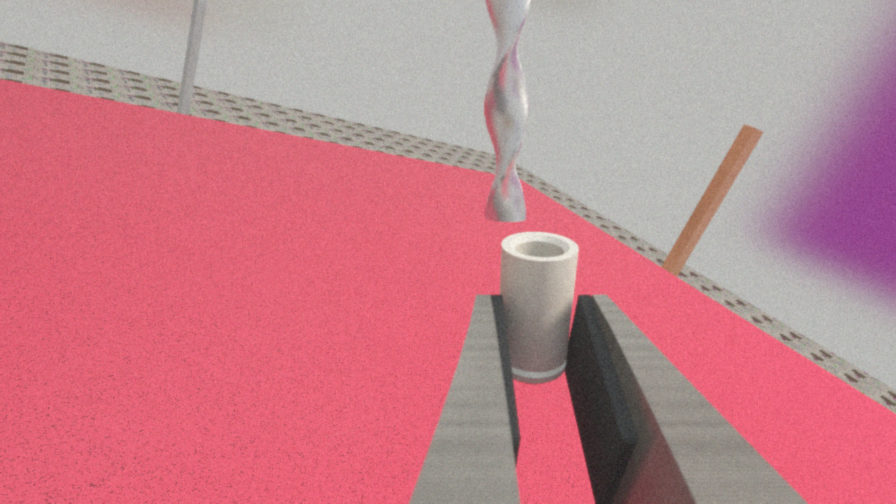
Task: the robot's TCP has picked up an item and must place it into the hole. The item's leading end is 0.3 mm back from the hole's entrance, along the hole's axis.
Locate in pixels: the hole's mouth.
[539, 245]
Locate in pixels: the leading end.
[505, 218]
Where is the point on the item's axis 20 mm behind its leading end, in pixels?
[506, 108]
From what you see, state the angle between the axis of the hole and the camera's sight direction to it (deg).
68
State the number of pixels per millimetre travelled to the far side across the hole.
2.3
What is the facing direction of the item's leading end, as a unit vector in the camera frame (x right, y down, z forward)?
[0.04, 0.90, 0.42]
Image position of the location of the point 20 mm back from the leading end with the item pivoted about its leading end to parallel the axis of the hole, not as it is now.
[510, 108]
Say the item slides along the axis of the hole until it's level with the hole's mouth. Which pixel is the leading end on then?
[505, 219]
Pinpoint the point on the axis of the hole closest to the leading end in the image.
[539, 243]
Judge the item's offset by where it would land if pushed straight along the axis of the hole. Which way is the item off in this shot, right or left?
It's off to the left.
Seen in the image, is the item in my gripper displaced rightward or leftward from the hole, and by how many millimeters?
Leftward, 6.2 mm
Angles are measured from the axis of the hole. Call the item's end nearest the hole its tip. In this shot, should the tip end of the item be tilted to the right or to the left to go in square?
It should be tilted to the left.
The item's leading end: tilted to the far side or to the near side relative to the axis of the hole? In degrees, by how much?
3 degrees to the far side
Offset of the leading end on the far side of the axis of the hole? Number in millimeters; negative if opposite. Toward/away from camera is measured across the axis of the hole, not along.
11.6
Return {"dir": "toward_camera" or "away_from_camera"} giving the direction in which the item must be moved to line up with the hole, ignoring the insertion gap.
{"dir": "toward_camera"}
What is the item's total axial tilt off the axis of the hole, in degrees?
3
